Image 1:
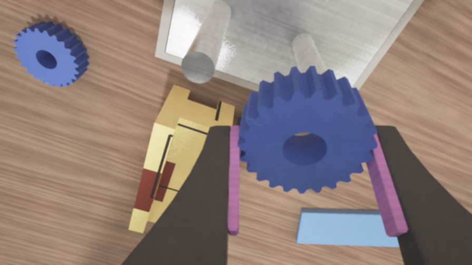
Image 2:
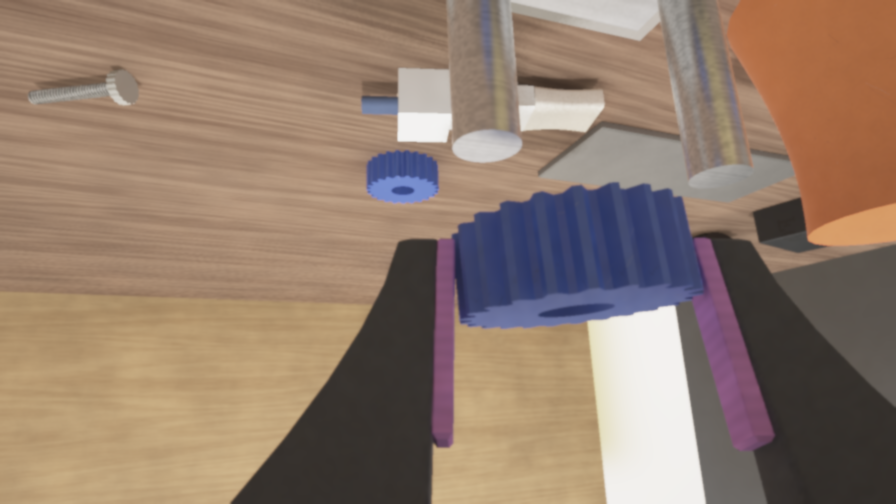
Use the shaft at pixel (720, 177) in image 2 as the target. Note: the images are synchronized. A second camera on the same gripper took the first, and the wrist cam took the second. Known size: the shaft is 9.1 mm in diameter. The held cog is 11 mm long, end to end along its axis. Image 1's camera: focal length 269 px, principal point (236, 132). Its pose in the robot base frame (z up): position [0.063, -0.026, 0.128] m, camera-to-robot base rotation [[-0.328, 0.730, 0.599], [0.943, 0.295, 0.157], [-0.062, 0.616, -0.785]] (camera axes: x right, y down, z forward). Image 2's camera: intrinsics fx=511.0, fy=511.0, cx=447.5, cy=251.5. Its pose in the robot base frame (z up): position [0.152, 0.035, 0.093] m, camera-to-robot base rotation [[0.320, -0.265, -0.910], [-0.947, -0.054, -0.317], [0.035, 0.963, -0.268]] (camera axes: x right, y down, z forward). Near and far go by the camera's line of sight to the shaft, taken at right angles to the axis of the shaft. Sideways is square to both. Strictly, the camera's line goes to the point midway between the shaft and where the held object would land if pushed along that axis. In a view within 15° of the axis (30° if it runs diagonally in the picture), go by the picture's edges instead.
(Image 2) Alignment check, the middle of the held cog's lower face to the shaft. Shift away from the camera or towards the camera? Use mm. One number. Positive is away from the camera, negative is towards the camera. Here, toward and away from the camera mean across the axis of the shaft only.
18.7

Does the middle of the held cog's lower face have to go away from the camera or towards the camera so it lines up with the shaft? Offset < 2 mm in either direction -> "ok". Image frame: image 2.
Away
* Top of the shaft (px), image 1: (198, 68)
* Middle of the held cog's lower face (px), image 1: (300, 120)
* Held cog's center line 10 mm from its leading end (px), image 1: (303, 146)
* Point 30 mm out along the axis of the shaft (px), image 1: (169, 139)
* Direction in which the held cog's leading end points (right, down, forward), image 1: [0.12, -0.62, 0.78]
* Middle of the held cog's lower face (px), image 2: (562, 228)
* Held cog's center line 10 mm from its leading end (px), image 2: (574, 302)
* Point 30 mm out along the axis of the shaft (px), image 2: (758, 376)
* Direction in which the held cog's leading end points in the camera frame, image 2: [-0.09, -0.96, 0.27]
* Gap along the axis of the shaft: 10.2 mm
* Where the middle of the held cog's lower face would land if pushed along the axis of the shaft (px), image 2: (555, 157)
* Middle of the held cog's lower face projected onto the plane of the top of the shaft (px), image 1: (296, 99)
